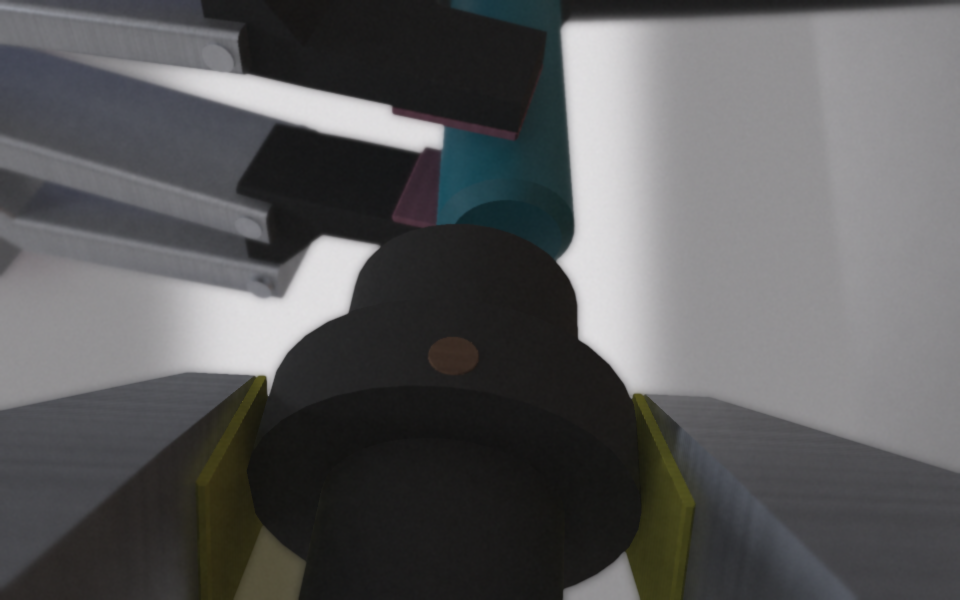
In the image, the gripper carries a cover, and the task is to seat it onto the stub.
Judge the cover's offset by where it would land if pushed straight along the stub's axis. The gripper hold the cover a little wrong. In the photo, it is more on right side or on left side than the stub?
Left side
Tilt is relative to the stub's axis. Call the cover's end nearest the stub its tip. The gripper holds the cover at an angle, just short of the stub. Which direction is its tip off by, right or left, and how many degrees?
Right, 3 degrees
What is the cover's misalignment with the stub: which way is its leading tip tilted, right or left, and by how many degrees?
Right, 3 degrees
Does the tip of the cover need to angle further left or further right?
Further left
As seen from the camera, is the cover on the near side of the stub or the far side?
far
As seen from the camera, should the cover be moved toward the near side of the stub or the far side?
near
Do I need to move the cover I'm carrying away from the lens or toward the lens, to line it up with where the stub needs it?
I need to move it toward the lens.
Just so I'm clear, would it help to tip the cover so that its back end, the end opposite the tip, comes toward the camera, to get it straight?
No
